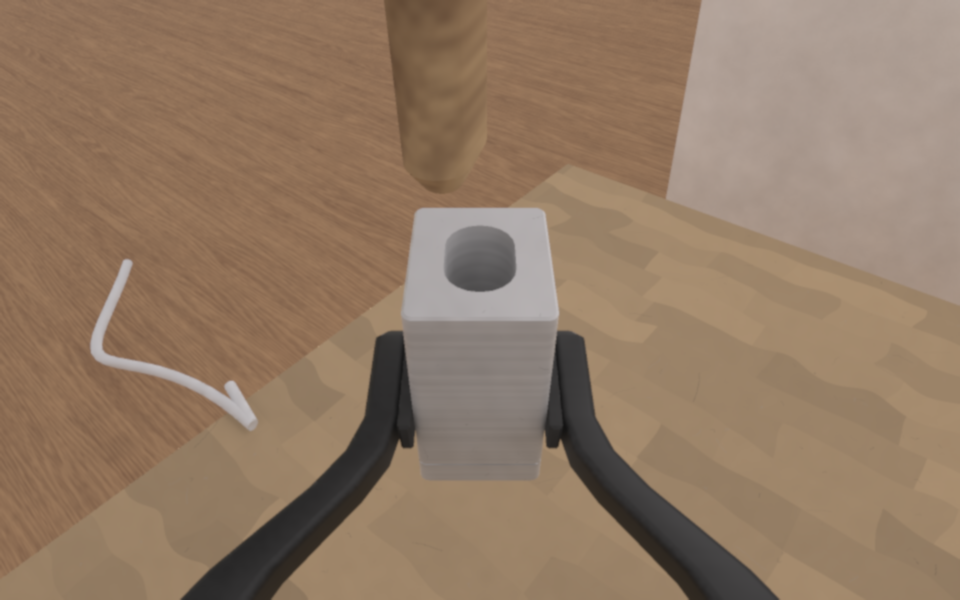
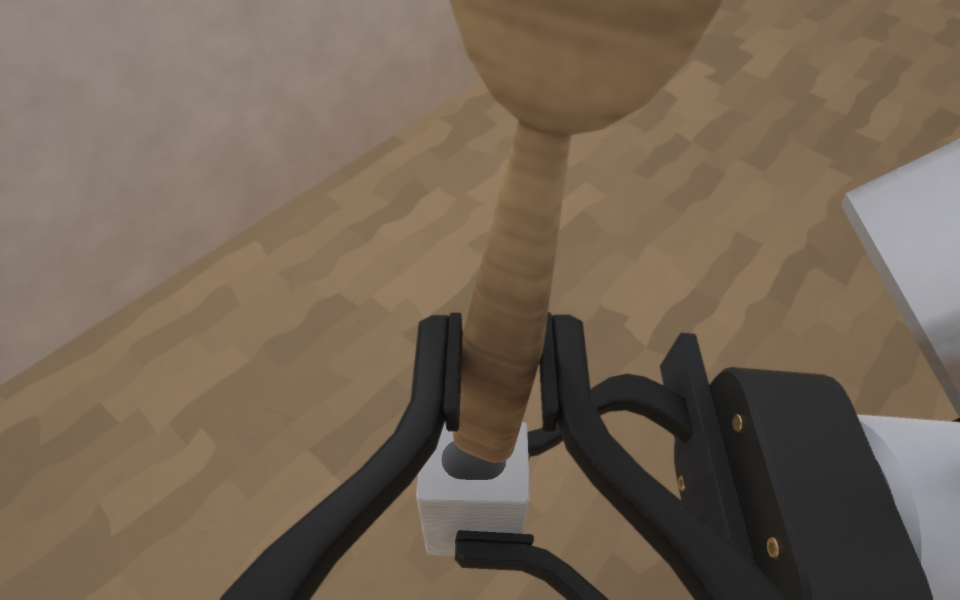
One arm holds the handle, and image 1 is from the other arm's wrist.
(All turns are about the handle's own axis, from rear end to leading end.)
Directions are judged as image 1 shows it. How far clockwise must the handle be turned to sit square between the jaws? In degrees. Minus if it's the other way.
-20.1
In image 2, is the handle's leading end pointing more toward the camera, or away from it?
away
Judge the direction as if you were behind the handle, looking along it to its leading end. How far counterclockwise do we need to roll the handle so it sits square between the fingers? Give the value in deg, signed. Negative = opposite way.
+20.1
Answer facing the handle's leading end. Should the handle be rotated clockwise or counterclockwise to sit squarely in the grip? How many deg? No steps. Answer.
clockwise, 20.1 degrees
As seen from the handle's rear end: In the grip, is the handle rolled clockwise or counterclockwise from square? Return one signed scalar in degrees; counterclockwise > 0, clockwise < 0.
-20.1
